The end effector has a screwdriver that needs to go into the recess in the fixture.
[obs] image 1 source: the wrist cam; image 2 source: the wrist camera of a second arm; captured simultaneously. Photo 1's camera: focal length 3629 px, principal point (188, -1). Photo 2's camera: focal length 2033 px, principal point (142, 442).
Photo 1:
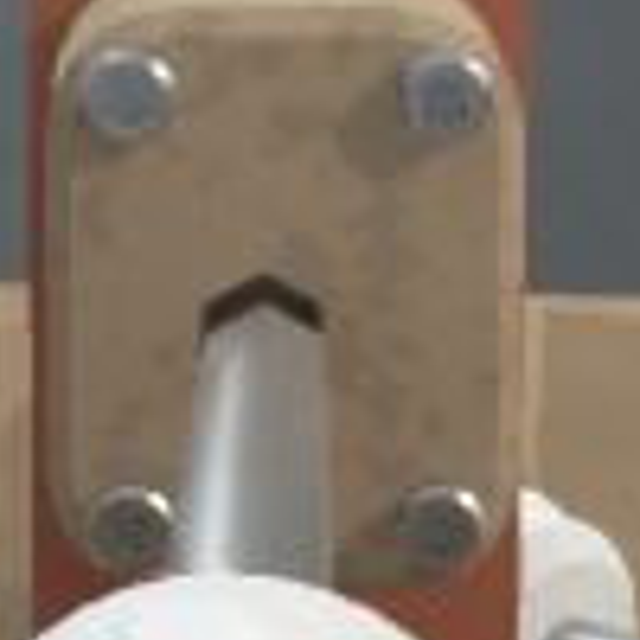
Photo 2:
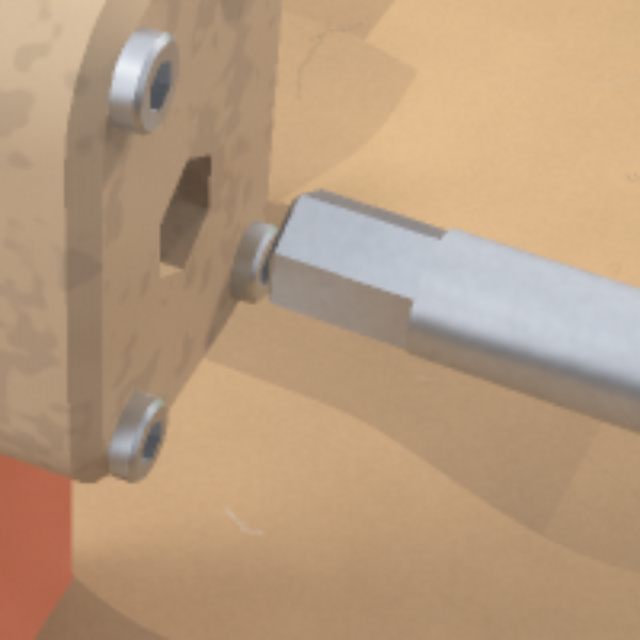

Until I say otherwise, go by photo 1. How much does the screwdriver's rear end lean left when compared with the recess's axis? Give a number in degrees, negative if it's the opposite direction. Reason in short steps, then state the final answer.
Tip at (264, 365)
30 mm back along its center line: (253, 509)
If it were straight, that would be at (277, 510)
The difference has a component of 23.6 px left
At about 18.03 px/mm, that's 23.6 / 18.03 = 1.3 mm
Its rear end leans asin(1.3 / 30) = 2° that way, so its tip points right
Answer: 2

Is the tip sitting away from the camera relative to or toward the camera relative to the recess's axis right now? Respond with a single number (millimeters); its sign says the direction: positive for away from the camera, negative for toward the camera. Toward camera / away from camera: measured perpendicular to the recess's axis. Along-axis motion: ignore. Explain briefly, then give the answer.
Photo 1: tip at (264, 365), recess at (262, 340)
Photo 2: tip at (289, 243), recess at (185, 216)
Let g be the gap along the axis, d the offset away from photo 1's camera, and s the offset to the right in photo 1
s ≈ 0.0 mm
In photo 1 it looks 1.6 mm out along the axis: 0.26 g + 0.97 d = 1.6
In photo 2 it looks 7.0 mm out along the axis: 0.95 g + 0.22 d + 0.21 s = 7.0
Solving: g = 7.4 mm, d = -0.3 mm
Answer: -0.3
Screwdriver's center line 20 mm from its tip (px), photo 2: (583, 342)
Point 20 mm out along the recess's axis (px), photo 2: (473, 303)
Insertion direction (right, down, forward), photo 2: [-0.91, -0.31, 0.29]
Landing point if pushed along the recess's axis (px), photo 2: (185, 212)
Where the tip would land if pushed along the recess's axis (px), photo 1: (262, 335)

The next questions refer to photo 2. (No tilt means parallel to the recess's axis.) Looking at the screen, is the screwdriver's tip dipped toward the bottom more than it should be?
No
